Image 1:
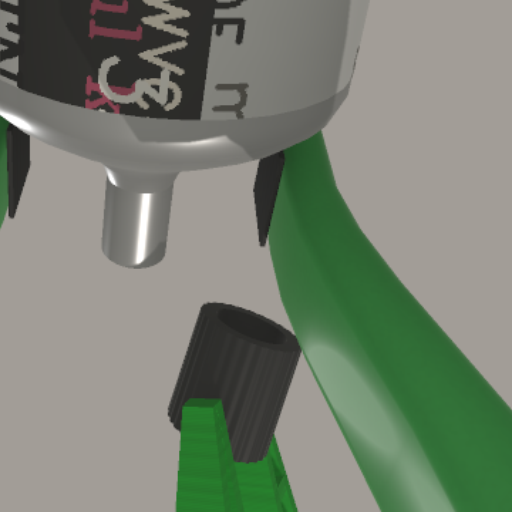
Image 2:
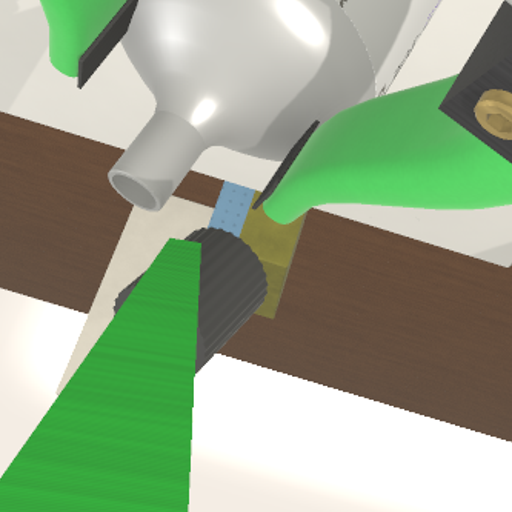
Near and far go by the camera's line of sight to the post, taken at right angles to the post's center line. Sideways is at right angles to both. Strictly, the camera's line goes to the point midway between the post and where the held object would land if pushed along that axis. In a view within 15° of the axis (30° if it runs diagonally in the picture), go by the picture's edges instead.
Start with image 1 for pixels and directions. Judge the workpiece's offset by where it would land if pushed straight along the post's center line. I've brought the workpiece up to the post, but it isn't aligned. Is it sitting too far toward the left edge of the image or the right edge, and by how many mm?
The right edge, 22 mm
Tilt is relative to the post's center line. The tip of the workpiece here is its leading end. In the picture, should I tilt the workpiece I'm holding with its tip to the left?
Yes
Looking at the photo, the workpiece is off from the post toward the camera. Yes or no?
Yes
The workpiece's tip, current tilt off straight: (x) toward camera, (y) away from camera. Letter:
y
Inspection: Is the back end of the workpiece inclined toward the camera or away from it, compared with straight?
The back end is inclined 23° toward the camera.
